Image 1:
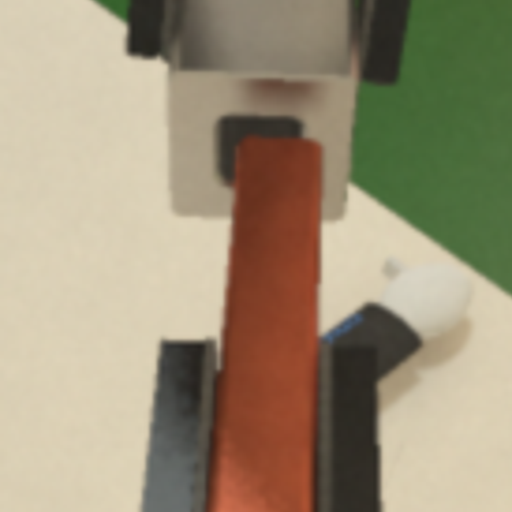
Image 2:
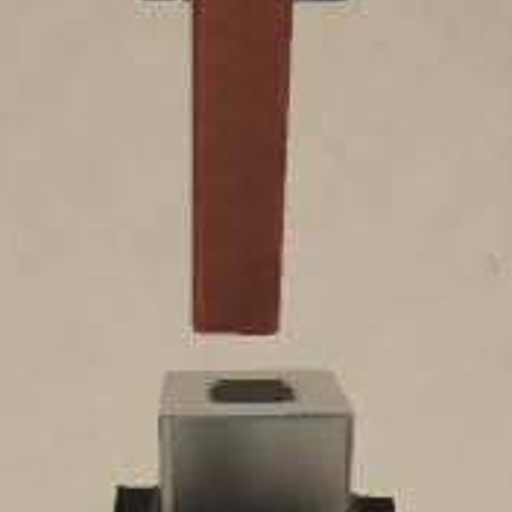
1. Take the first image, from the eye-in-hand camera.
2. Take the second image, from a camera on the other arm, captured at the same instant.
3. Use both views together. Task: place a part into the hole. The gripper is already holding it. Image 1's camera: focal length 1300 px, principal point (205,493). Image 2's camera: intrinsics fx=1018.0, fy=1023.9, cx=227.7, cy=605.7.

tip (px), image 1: (279,172)
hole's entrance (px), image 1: (259,153)
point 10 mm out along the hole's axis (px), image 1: (257,214)
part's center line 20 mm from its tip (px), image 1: (272,300)
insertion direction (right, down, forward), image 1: [0.05, -0.81, 0.58]
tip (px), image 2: (234,323)
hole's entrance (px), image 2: (252,390)
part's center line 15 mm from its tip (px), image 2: (237,168)
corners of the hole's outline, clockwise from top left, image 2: (209,380), (290,380), (298,400), (211,401)
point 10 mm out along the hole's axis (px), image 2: (253,298)
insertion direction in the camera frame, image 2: [0.00, 0.90, 0.44]
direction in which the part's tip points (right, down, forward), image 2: [-0.02, 0.87, 0.50]
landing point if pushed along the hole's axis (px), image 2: (234,400)
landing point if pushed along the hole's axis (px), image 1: (281,122)
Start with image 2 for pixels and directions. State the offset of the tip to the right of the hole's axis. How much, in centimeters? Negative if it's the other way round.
-0.20
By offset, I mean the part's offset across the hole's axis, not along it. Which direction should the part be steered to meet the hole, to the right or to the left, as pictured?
It should be steered to the right.
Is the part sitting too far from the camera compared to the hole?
No
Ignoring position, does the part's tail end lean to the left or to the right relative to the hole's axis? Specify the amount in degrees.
1.2° right
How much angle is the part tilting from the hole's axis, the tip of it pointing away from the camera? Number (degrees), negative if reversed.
3.8
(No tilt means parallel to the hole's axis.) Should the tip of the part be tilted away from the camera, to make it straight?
No
